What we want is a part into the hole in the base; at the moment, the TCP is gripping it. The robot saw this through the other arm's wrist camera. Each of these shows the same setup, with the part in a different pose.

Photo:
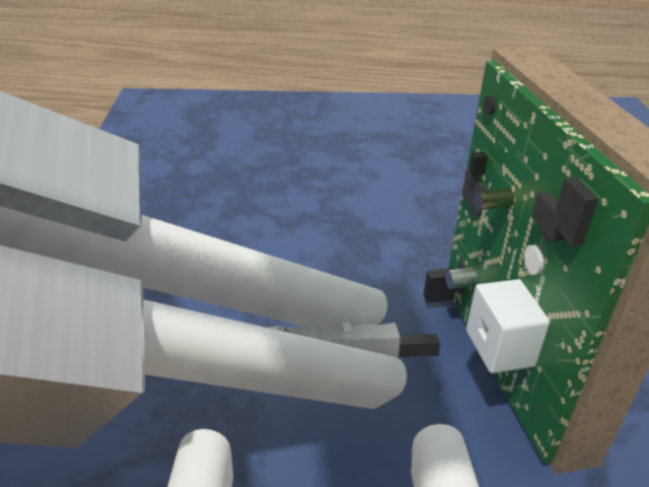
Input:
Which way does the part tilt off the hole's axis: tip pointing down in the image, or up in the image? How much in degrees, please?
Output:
6° down
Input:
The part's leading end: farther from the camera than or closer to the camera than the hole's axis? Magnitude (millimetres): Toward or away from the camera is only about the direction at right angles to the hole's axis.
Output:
3.3 mm farther
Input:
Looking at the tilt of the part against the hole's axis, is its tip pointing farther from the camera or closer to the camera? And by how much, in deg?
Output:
4° closer
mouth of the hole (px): (483, 328)
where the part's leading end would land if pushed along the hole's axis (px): (479, 338)

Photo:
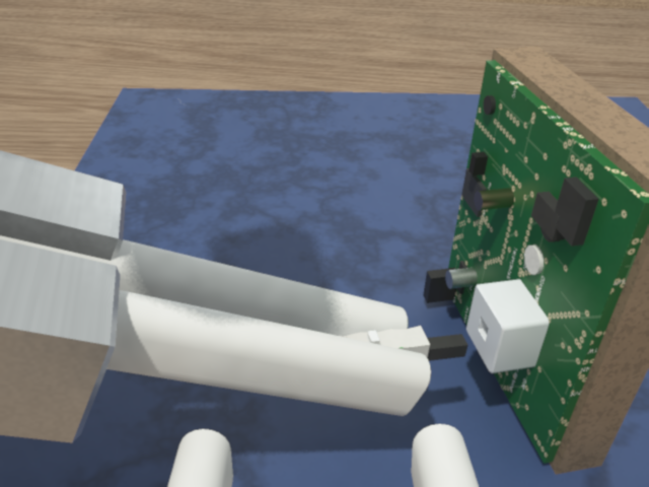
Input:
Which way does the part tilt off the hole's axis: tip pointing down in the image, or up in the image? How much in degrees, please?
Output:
1° down
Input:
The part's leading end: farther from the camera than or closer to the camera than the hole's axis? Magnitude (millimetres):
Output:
3.0 mm closer
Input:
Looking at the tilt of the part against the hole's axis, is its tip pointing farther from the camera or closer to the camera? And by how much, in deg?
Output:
2° farther
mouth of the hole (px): (483, 328)
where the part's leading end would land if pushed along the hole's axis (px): (490, 341)

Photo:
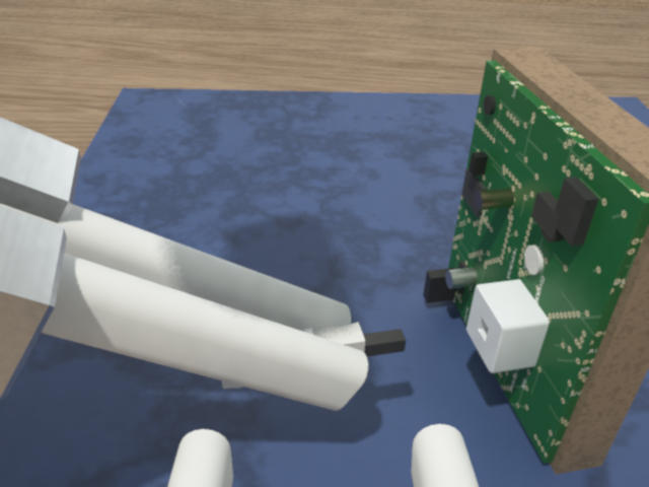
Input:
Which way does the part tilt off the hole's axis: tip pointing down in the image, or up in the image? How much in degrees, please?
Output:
0°
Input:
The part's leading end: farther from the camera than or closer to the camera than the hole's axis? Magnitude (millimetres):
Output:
0.0 mm
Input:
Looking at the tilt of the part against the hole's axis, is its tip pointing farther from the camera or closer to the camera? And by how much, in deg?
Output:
0°
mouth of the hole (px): (483, 328)
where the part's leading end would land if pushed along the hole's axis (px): (483, 328)

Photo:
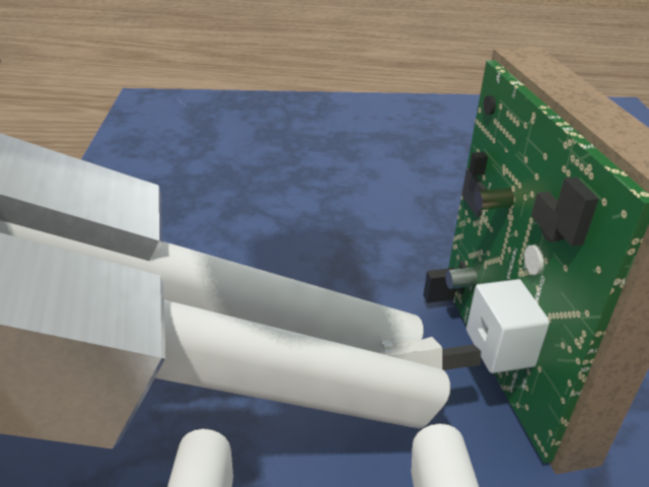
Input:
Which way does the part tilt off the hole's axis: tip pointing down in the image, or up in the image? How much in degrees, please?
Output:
0°
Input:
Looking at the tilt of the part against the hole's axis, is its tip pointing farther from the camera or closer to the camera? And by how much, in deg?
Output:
0°
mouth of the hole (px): (483, 328)
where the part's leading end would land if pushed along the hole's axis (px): (485, 353)

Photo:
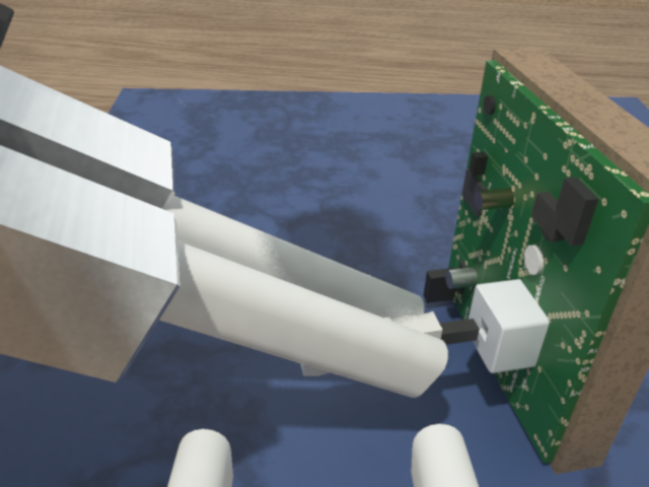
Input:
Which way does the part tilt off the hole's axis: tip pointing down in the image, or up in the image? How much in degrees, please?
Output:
0°
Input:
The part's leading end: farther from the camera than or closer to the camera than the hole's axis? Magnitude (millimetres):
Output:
0.1 mm farther
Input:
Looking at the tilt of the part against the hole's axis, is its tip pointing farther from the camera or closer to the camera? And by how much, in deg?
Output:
0°
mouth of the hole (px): (483, 328)
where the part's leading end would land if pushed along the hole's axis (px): (482, 328)

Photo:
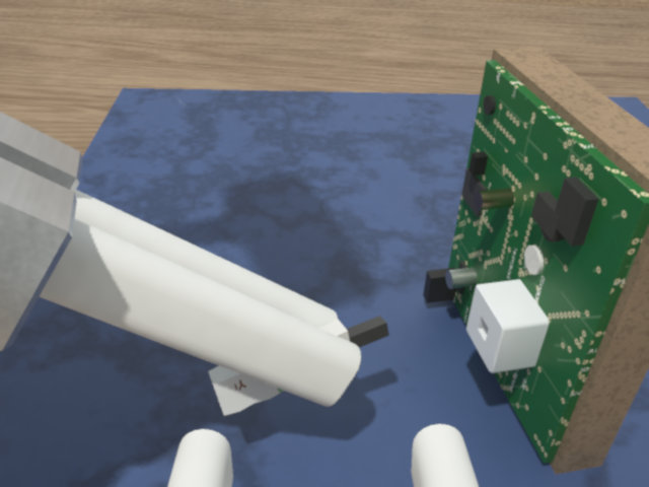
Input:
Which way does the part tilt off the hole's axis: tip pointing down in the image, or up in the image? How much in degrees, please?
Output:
14° up
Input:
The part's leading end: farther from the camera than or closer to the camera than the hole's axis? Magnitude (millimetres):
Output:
3.7 mm farther
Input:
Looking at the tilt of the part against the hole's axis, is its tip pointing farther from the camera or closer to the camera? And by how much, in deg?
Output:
2° farther
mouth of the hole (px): (483, 328)
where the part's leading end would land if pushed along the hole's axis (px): (474, 313)

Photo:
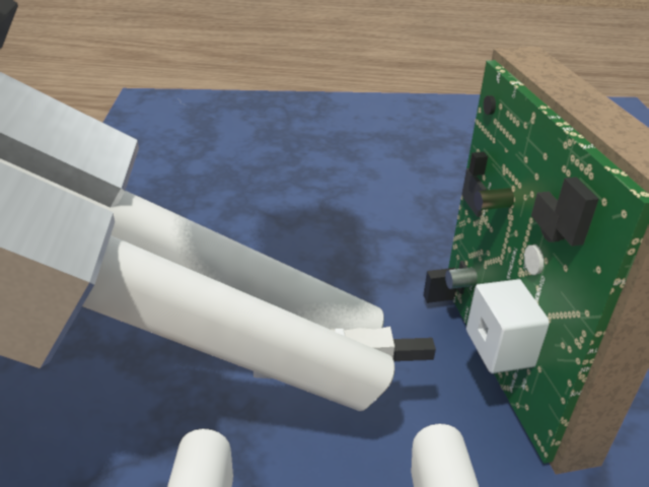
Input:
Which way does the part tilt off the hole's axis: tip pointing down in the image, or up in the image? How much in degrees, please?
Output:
6° down
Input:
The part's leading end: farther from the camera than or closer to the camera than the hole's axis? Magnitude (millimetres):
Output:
0.7 mm farther
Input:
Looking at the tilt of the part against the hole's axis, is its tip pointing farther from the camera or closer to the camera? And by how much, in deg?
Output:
5° closer
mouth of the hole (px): (483, 328)
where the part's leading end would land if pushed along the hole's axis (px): (484, 341)
